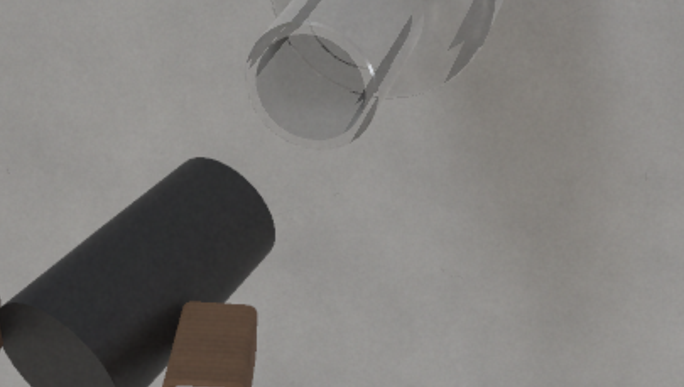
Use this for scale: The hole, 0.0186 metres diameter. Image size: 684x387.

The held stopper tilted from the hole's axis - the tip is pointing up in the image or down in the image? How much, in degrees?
9.1° up

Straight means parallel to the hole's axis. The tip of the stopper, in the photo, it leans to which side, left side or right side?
right

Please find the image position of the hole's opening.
[310, 88]

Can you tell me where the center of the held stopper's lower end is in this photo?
[224, 209]

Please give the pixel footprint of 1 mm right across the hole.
5.9

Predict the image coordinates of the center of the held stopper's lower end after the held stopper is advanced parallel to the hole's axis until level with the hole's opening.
[310, 88]

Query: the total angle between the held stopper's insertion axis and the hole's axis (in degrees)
19.8
